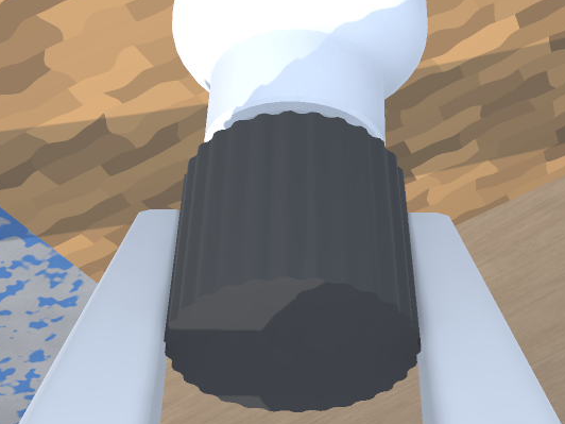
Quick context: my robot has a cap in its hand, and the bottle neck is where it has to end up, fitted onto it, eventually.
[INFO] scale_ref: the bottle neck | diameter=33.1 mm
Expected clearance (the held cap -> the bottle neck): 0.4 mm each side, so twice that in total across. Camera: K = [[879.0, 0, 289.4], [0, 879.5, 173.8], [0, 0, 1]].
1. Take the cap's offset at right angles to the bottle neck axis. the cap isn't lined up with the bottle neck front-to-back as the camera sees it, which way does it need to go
back, away from the camera
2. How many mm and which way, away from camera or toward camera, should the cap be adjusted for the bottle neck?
4.6 mm away from the camera.
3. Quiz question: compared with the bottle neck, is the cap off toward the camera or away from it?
Toward it
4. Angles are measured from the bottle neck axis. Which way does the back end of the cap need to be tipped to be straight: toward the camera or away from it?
The back end needs to be tipped away from the camera.
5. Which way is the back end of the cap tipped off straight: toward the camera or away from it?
The back end is tipped toward the camera.
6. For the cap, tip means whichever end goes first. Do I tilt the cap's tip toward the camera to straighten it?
Yes.
